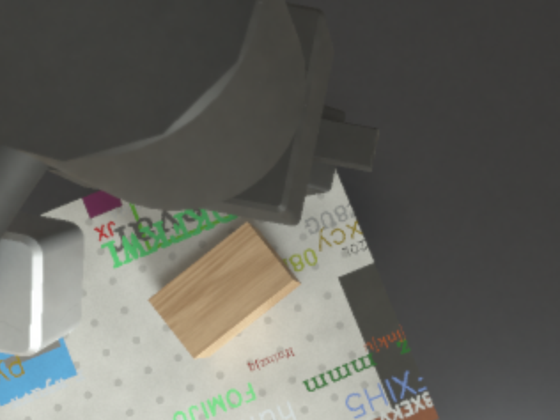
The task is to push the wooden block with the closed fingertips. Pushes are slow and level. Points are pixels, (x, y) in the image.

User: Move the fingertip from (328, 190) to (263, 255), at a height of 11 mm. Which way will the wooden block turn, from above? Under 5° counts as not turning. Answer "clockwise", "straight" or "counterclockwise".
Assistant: straight
